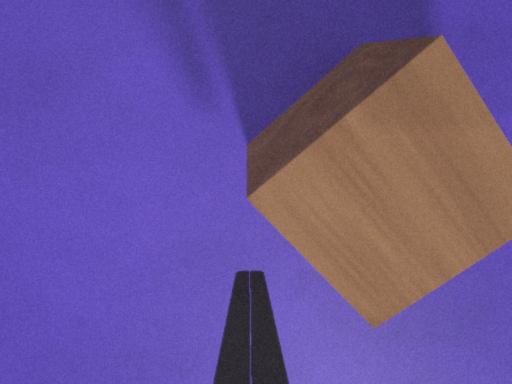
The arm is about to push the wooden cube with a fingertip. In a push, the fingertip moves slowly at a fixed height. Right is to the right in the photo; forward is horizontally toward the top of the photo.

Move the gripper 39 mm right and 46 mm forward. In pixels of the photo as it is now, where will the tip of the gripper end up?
(363, 161)

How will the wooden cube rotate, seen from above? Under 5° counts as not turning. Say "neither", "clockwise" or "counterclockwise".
clockwise
